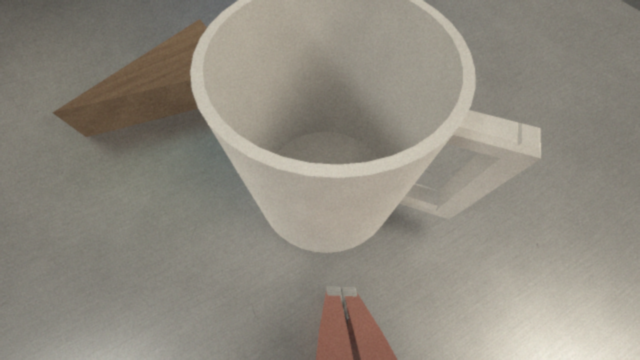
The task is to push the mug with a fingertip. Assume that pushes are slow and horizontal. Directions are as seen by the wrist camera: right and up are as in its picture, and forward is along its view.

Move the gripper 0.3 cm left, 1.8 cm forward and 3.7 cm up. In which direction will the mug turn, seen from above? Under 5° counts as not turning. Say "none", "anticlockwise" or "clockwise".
none

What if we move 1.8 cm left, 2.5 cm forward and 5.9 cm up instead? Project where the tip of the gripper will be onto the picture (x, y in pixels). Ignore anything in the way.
[306, 175]

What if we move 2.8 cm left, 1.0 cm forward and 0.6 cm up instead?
[284, 278]
